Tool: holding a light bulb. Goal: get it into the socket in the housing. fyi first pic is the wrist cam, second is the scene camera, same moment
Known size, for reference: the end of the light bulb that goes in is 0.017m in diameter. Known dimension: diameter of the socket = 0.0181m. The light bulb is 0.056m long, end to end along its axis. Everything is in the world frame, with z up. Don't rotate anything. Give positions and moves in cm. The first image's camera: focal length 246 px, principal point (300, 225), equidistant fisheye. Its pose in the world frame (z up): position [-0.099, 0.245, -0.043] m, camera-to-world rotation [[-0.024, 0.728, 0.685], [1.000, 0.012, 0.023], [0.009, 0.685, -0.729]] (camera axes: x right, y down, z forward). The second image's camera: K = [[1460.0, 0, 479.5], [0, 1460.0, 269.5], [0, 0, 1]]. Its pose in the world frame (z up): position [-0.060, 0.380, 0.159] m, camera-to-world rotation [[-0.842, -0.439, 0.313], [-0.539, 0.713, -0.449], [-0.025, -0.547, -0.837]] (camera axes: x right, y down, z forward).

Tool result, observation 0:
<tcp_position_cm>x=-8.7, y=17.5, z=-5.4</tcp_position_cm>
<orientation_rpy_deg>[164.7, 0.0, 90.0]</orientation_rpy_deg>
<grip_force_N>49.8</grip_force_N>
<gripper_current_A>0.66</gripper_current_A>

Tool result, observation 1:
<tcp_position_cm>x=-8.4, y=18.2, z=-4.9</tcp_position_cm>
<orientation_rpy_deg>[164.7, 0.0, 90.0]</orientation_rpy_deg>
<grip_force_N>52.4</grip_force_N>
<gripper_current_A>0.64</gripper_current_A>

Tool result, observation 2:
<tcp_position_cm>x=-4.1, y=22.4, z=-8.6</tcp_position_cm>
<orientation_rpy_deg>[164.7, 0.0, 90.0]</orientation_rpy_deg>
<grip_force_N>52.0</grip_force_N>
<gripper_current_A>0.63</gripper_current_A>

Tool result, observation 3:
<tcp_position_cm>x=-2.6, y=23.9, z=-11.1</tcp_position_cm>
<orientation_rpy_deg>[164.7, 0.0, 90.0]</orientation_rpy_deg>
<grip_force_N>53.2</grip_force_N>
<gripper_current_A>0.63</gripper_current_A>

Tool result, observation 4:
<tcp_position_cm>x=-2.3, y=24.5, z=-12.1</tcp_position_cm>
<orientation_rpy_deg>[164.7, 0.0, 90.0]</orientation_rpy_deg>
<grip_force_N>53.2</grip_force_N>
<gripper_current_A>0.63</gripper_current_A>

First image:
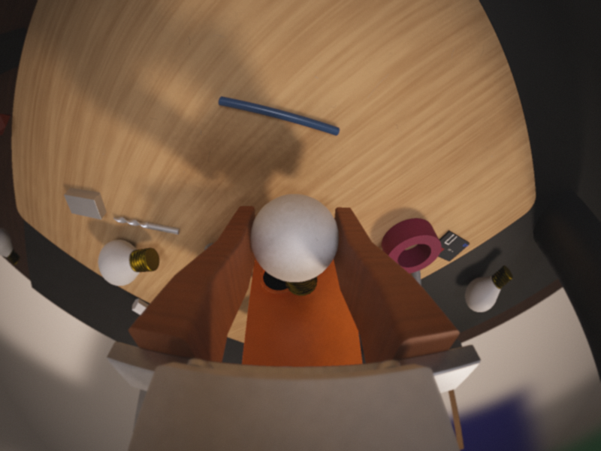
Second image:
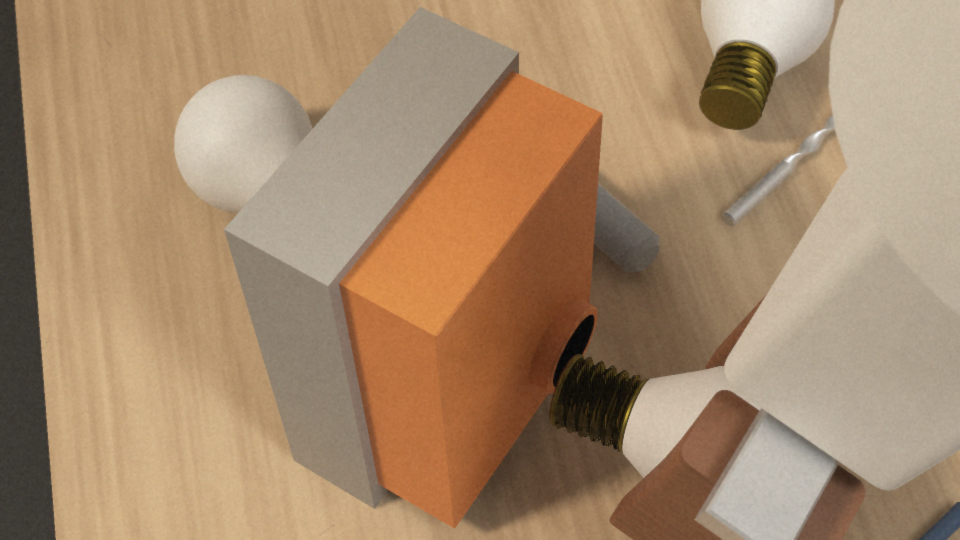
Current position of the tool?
x=-2.3, y=24.5, z=-12.1
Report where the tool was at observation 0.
x=-8.7, y=17.5, z=-5.4
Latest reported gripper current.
0.63 A
